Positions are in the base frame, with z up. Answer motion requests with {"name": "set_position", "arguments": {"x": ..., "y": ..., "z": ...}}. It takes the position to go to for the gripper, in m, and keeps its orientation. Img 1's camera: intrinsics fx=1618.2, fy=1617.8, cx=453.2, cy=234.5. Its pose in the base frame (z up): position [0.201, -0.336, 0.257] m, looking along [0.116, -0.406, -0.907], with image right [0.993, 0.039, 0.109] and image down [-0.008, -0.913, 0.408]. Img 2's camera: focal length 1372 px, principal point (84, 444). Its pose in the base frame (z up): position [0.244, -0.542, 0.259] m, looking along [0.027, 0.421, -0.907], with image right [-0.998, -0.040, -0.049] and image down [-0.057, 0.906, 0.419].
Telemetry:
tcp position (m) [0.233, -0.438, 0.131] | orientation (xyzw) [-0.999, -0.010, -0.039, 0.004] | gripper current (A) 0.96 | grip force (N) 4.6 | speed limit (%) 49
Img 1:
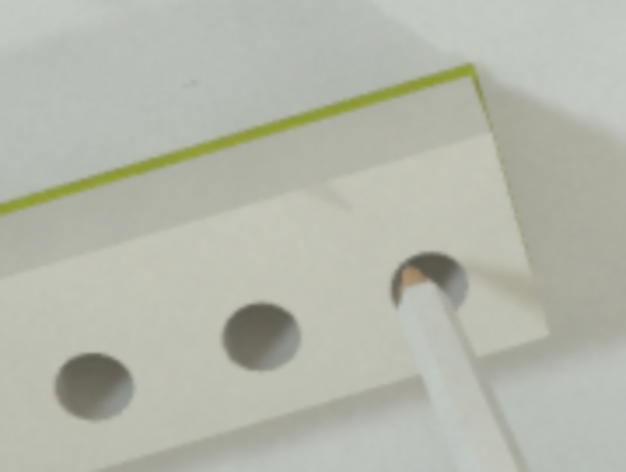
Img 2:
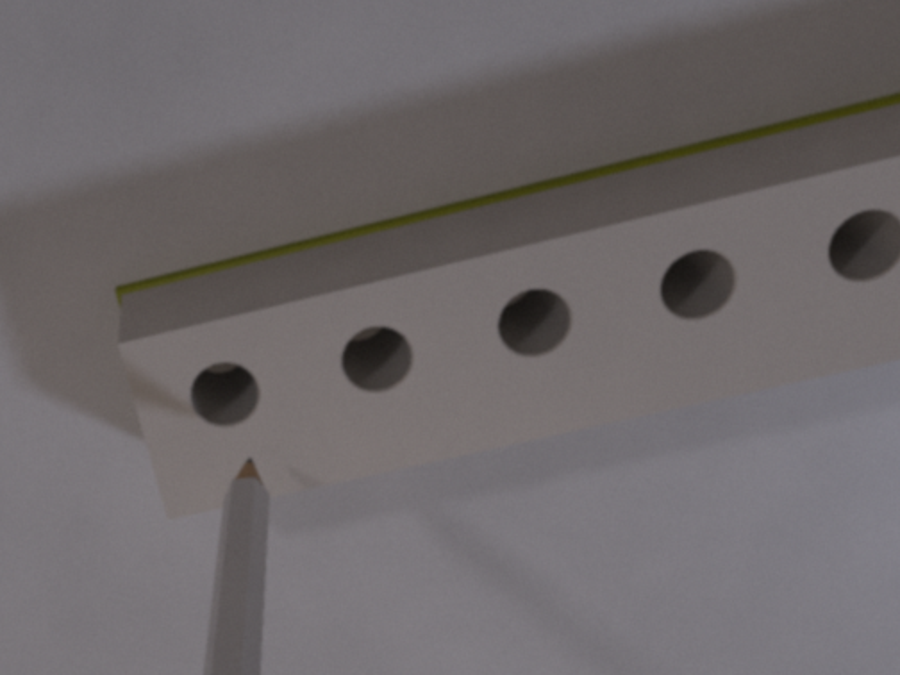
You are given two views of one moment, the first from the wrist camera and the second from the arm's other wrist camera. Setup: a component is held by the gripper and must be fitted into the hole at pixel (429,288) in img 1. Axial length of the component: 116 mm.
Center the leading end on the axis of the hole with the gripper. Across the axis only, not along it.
{"name": "set_position", "arguments": {"x": 0.238, "y": -0.446, "z": 0.131}}
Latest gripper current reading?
0.96 A
